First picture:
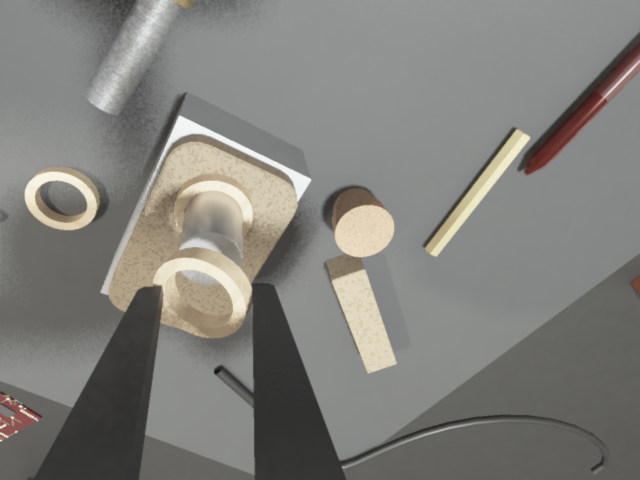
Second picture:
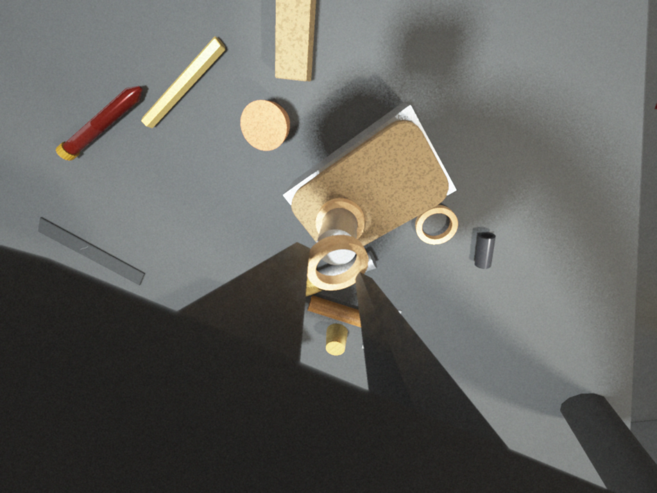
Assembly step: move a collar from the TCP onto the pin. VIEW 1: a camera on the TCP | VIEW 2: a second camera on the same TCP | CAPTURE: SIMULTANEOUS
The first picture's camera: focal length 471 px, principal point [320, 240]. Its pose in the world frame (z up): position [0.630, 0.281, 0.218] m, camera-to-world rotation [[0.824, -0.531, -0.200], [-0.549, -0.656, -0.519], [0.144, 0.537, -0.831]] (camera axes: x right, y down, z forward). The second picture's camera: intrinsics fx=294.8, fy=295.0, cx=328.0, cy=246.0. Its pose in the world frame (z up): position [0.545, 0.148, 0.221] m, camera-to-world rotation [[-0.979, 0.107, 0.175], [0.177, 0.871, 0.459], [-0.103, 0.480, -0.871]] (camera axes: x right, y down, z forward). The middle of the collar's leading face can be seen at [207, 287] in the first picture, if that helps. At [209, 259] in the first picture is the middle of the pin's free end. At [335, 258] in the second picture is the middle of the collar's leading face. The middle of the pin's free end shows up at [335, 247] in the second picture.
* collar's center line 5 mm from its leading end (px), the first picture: [200, 297]
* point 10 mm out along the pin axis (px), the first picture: [208, 278]
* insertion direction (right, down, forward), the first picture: [-0.14, -0.54, 0.83]
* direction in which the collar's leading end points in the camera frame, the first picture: [0.22, -0.50, 0.84]
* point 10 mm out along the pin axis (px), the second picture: [334, 257]
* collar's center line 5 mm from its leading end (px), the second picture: [337, 266]
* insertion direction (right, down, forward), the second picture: [0.10, -0.48, 0.87]
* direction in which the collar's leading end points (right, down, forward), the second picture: [-0.22, -0.62, 0.75]
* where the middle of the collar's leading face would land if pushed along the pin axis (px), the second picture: [337, 245]
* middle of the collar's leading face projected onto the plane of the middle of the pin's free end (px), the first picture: [209, 263]

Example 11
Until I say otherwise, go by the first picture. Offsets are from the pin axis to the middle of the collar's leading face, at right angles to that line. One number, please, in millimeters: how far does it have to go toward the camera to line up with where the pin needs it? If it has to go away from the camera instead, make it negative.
+1.3 mm

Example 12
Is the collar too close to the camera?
No.

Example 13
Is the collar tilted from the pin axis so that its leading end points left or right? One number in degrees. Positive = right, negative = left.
21

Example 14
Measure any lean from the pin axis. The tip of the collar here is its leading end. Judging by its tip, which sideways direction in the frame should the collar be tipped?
Left

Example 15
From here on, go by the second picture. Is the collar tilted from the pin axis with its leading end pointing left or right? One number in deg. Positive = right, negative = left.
-20

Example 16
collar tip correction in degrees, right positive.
20
